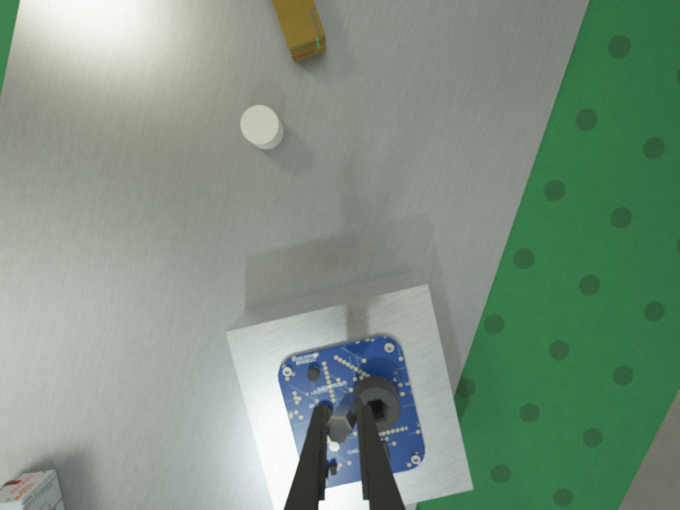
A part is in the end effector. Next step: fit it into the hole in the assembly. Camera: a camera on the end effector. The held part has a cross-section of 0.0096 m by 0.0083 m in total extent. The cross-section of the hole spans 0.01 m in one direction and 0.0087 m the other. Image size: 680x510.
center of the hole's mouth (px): [376, 410]
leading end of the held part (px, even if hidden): [352, 403]
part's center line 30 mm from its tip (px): [339, 427]
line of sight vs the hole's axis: 27°
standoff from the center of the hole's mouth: 8.7 mm
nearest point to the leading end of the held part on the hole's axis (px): [378, 420]
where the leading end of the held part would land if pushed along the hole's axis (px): [351, 393]
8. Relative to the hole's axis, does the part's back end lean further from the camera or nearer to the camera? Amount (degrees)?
nearer, 12°
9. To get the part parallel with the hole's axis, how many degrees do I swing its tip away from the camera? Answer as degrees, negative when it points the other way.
-12
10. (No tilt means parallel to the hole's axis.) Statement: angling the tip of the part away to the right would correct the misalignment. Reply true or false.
false
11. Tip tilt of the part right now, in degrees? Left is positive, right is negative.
-9°
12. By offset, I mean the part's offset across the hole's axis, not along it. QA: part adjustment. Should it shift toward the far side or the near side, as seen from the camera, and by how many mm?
Far side, 8.8 mm
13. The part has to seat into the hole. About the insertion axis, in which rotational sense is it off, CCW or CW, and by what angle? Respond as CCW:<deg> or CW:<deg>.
CW:13
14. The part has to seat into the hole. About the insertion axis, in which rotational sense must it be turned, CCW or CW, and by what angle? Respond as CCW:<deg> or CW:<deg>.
CCW:13
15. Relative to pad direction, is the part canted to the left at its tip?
no
